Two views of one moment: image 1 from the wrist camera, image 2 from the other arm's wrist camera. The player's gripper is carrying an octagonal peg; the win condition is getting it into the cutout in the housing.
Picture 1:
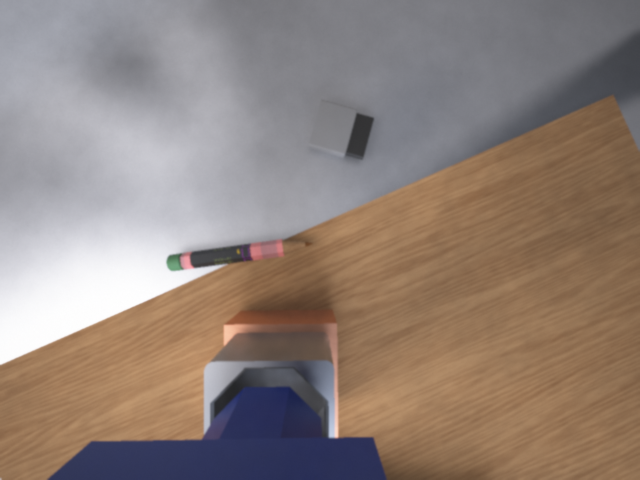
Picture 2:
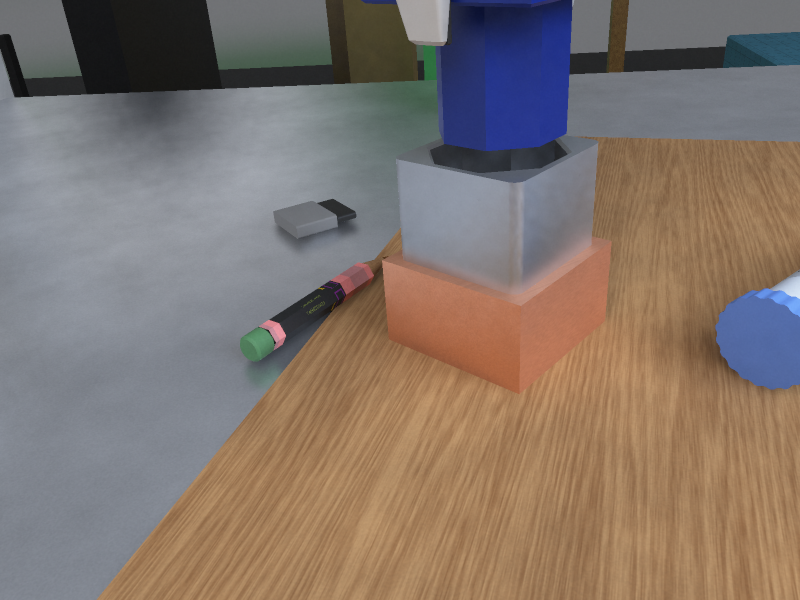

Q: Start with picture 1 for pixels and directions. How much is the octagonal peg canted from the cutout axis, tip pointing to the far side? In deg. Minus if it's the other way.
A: 0
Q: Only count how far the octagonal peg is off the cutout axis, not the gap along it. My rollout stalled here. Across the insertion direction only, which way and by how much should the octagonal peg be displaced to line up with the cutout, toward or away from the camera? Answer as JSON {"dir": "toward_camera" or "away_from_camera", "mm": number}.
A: {"dir": "toward_camera", "mm": 1.4}
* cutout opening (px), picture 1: (269, 426)
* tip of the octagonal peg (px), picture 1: (267, 441)
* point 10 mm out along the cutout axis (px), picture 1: (265, 445)
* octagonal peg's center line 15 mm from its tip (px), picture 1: (259, 475)
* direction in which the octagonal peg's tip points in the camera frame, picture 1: [-0.01, 0.02, 1.00]
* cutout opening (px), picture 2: (497, 149)
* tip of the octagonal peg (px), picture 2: (500, 132)
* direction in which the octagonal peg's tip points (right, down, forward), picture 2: [0.07, 0.88, 0.48]
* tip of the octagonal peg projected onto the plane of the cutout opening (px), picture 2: (500, 150)
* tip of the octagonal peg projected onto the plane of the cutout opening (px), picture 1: (270, 430)
